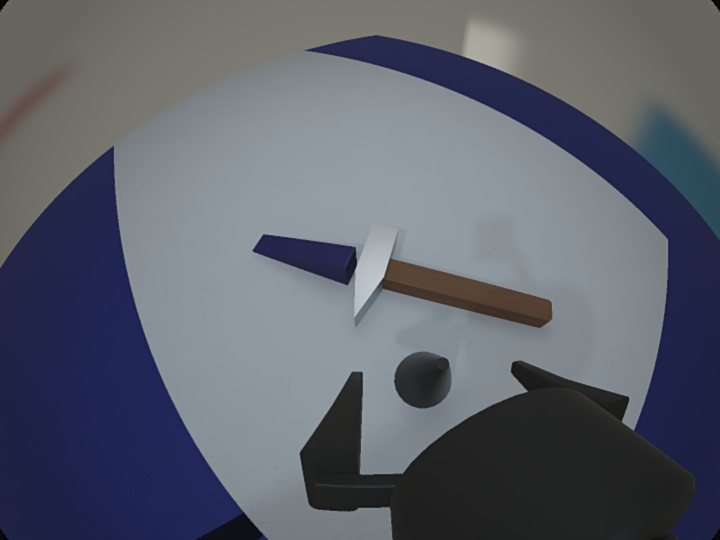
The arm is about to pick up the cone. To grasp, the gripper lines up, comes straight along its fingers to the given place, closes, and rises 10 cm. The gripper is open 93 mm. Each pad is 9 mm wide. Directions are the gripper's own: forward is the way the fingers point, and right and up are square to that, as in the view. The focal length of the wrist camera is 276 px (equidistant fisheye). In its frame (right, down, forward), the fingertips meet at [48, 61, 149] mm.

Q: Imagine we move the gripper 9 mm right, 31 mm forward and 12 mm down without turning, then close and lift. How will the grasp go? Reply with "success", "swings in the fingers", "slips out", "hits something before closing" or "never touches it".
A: success

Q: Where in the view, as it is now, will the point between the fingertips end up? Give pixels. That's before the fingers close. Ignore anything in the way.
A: [443, 370]

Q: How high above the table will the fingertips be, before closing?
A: 30 mm

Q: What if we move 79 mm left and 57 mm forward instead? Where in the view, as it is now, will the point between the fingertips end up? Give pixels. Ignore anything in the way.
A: [323, 345]

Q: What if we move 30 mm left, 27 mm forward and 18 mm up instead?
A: [388, 334]

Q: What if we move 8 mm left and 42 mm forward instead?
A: [417, 350]

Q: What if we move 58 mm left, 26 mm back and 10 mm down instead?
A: [339, 416]

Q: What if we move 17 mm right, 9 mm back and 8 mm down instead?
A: [471, 391]

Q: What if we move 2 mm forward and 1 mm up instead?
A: [441, 372]

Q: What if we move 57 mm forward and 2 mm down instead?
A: [423, 346]

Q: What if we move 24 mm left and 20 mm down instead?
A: [401, 405]
